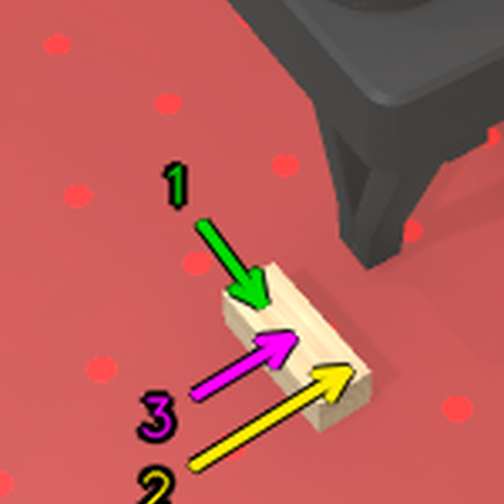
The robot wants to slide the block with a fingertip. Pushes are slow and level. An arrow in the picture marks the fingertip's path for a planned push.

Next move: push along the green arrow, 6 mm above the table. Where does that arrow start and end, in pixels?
From (203, 224) to (261, 302)

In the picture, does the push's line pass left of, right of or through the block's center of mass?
Through it

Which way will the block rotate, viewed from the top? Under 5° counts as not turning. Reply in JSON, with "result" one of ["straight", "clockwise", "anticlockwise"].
{"result": "straight"}
